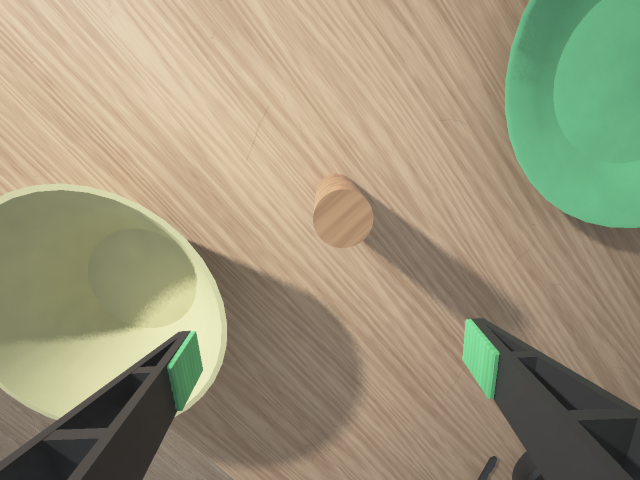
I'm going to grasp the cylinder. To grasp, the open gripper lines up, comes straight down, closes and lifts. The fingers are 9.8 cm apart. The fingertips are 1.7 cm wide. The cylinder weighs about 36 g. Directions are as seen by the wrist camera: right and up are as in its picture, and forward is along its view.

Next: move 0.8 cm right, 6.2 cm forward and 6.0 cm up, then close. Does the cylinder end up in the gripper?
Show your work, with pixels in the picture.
Open fingertips: [254, 206] and [429, 197]
Their height above the table: 6.1 cm
Way in: clear.
The fingers overlap it by 2.1 cm from their tips.
Width at the pads: 3.0 cm
Once gripped, the pads press on it head-on.
Weight: about 36 g
Center of mass: [339, 204], 0.6 cm horizontally from the middle of where it's gripped
The pads can hold that.
Answer: Yes
